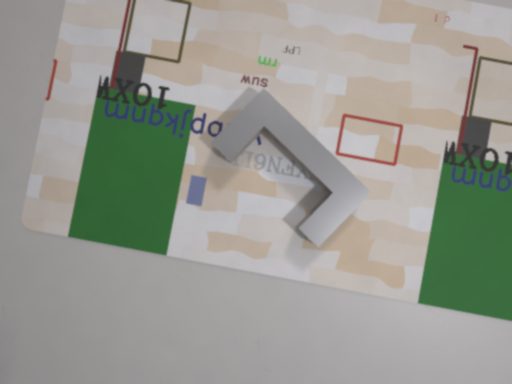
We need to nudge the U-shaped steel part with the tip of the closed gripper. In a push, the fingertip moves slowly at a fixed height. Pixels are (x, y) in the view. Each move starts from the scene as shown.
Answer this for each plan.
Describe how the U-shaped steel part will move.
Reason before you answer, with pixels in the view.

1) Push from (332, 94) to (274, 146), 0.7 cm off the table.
Center of mass: (295, 161)
Looking along the push, its line passes 2.4 cm right of the center of mass.
Pushing on the right turns it counterclockwise.
Answer: It slides, and turns counterclockwise by about 25° (seen from above).

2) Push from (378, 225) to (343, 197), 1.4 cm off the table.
Center of mass: (295, 161)
Looking along the push, its line passes 0.1 cm right of the center of mass.
That leaves almost no lever to turn it.
Answer: It slides along with almost no turn.

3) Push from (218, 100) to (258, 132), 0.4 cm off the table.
Center of mass: (295, 161)
The line of the push goes through the center of mass.
That leaves almost no lever to turn it.
Answer: It slides along with almost no turn.
